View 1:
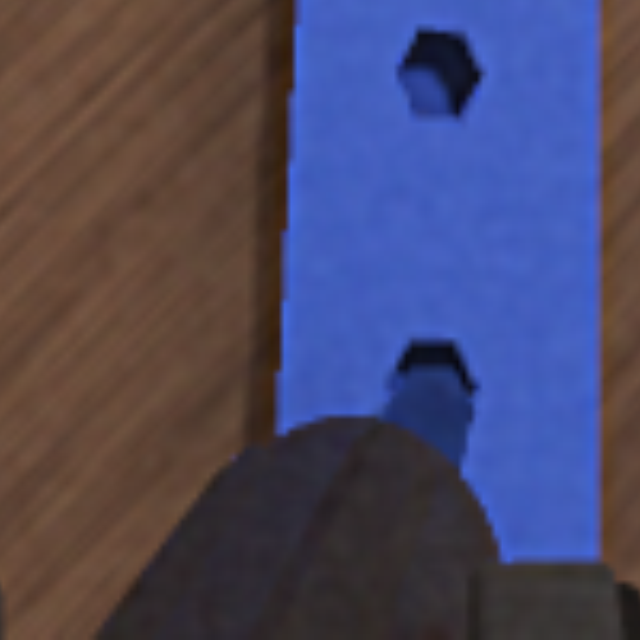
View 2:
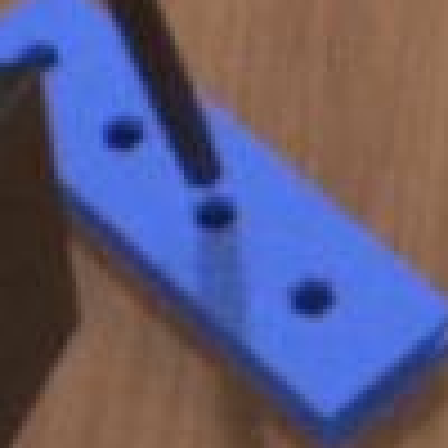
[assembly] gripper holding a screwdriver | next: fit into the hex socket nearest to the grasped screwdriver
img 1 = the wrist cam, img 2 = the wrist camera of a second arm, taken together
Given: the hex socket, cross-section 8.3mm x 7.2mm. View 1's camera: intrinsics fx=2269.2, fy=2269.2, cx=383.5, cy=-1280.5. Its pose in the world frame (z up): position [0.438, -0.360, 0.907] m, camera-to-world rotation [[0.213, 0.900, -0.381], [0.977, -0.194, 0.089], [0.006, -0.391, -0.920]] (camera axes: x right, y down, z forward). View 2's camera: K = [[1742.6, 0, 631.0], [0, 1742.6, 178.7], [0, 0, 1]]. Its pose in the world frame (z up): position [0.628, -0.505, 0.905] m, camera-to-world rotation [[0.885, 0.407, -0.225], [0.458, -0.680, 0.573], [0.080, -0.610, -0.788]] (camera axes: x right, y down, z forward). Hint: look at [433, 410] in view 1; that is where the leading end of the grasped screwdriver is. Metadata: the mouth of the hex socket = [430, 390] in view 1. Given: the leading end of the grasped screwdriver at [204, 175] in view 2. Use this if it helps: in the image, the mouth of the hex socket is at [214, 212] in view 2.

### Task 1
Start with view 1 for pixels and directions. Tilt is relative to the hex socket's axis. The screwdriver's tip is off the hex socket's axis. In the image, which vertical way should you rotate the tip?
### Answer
Up
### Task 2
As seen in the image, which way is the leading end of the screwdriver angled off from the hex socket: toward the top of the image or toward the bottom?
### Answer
bottom
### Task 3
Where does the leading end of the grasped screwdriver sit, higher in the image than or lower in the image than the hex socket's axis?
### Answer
higher
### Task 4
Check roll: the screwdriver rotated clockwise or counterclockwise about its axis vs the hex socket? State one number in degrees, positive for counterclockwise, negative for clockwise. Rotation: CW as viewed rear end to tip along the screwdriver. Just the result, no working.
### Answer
+3
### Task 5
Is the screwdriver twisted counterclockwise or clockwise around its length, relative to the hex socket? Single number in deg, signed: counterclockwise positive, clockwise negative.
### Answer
+3
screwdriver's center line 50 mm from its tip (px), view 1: [374, 554]
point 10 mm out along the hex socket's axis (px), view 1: [433, 423]
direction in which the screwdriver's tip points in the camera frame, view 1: [0.10, 0.46, 0.88]
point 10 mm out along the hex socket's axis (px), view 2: [208, 178]
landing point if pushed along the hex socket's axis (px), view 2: [211, 209]
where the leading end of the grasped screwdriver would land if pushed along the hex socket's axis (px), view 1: [430, 378]
